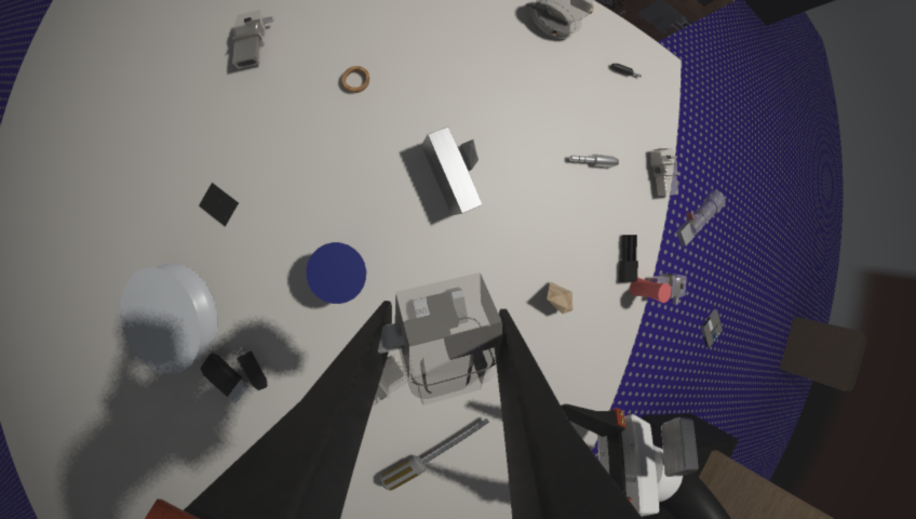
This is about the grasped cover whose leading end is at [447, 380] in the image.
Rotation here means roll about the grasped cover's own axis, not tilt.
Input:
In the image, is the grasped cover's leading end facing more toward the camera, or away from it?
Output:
away
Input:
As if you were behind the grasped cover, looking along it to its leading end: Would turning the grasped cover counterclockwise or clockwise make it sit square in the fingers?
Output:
clockwise
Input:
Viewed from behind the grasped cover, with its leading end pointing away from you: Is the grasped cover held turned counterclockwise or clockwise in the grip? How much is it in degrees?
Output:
counterclockwise, 20 degrees
